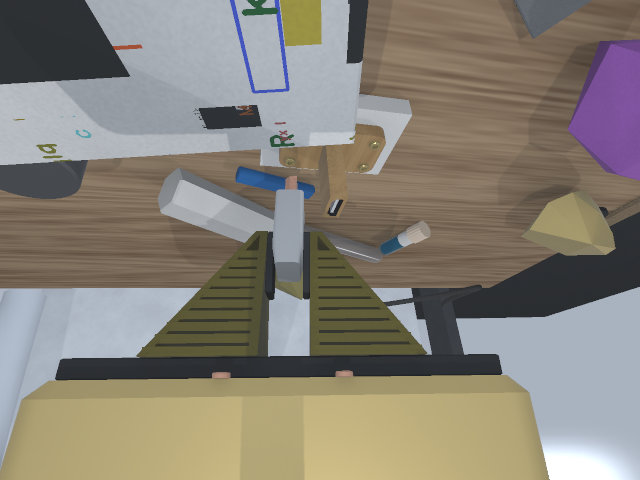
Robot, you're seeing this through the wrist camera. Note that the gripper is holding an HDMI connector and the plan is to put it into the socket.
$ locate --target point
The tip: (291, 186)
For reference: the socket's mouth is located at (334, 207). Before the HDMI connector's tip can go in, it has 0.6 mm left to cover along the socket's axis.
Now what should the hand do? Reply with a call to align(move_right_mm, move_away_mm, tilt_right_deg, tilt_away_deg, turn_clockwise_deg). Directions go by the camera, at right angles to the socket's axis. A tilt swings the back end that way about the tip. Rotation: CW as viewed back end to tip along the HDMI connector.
align(17.7, 19.7, 3, 4, 10)
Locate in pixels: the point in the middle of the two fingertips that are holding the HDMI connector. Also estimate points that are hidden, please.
(289, 237)
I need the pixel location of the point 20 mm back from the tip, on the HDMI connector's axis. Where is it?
(290, 228)
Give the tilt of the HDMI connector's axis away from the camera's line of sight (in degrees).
51
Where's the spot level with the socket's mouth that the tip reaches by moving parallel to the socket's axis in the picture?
(291, 185)
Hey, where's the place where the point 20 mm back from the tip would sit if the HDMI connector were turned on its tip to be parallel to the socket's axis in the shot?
(293, 230)
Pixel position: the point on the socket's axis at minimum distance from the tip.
(334, 209)
